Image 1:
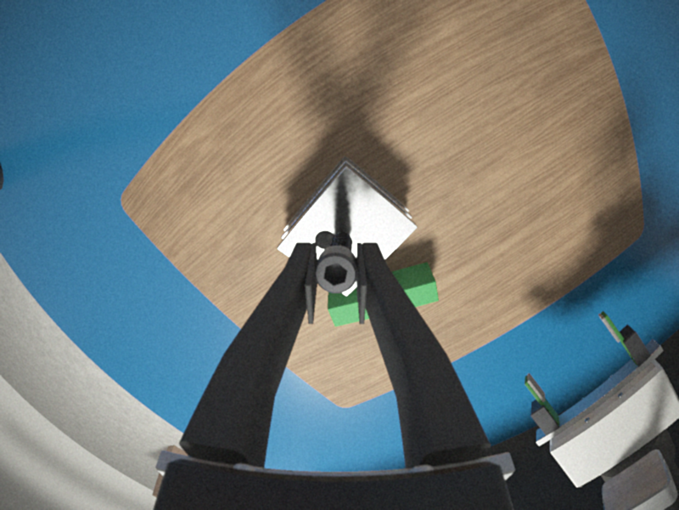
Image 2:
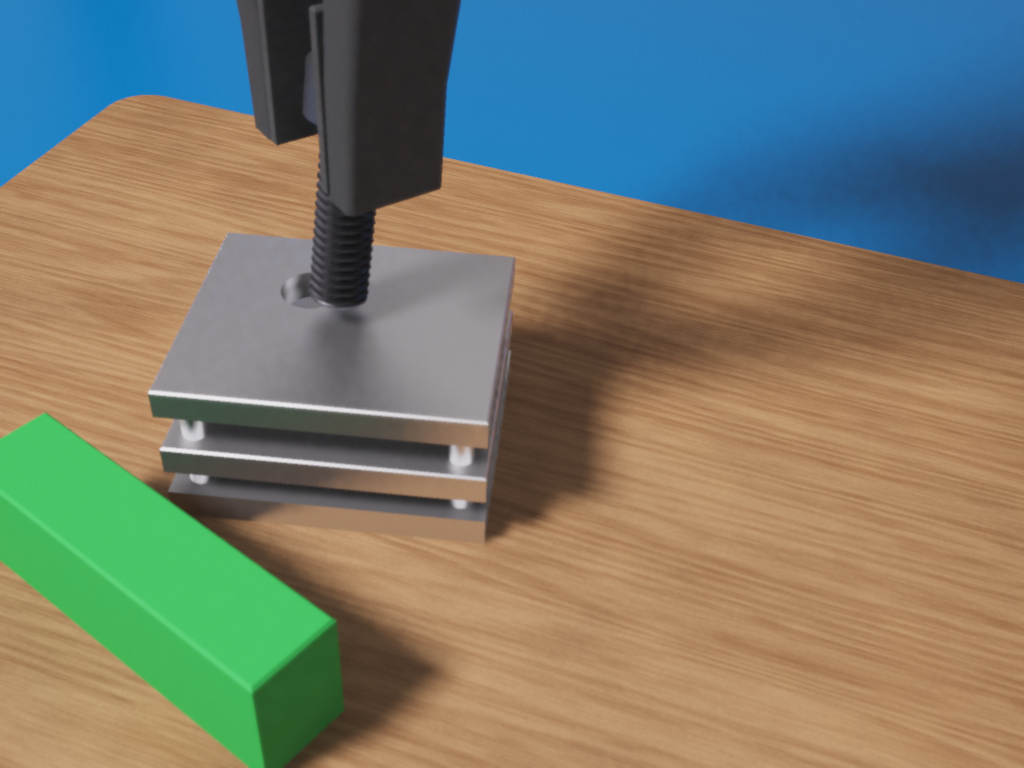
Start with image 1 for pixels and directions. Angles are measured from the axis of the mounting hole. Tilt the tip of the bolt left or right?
Left
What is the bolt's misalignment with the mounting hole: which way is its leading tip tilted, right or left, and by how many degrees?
Right, 4.4 degrees
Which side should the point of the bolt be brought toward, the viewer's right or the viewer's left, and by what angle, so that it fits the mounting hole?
The viewer's left, 4.4°
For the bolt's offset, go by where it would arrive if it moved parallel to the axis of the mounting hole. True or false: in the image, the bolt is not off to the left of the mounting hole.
True
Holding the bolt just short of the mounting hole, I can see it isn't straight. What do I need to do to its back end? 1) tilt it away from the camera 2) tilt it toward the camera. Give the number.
1
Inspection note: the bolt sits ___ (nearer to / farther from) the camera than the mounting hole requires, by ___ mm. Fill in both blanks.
Nearer to, 1.5 mm
